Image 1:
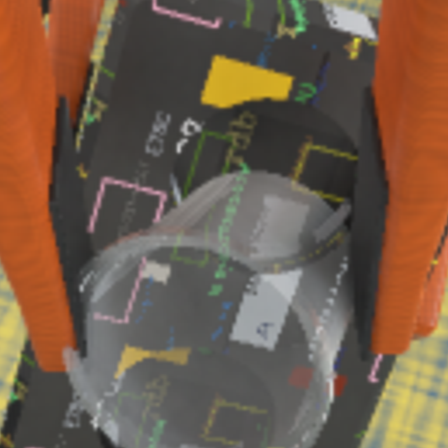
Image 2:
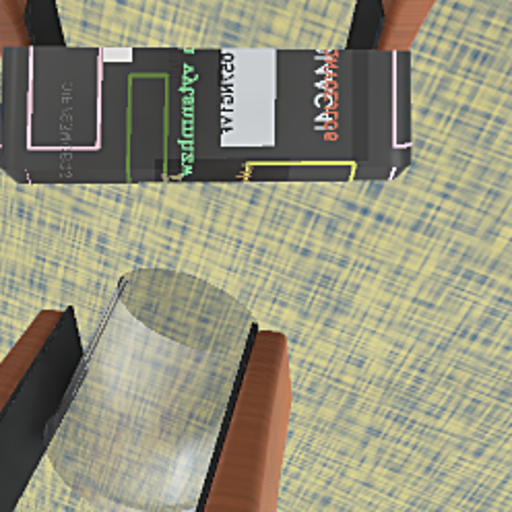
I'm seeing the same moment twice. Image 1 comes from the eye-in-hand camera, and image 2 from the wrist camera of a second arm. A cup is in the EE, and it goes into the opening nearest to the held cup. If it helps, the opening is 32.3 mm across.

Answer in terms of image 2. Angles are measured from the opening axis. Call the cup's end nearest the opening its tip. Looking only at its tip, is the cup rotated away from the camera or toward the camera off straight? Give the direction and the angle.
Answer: Toward the camera, 6°
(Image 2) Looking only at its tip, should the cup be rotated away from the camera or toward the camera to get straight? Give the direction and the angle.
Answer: Away from the camera, 6°
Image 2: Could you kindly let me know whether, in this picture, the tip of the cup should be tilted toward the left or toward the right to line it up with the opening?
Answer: The tip should be tilted toward the left.
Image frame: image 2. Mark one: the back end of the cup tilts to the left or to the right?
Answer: left
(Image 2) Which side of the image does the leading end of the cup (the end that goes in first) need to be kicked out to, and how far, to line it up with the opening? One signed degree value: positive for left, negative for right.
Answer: 20°
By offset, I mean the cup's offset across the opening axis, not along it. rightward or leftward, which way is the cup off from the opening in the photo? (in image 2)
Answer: leftward
